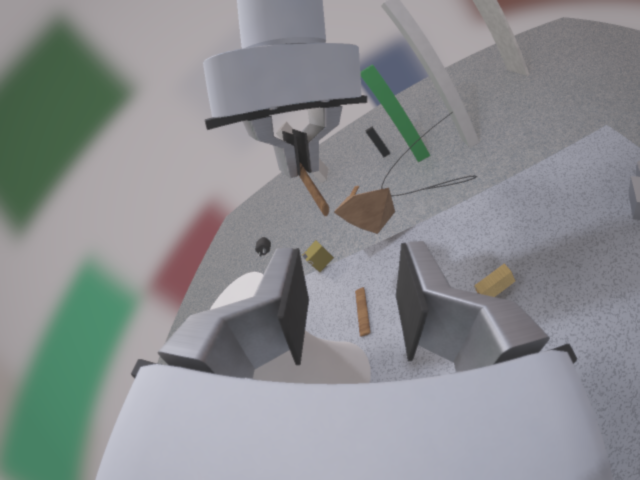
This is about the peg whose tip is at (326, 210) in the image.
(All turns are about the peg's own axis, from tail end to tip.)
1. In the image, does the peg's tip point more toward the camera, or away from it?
toward
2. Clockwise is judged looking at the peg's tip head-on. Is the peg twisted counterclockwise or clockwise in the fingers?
counterclockwise
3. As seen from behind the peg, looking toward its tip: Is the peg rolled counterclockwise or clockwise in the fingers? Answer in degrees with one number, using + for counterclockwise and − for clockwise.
-11
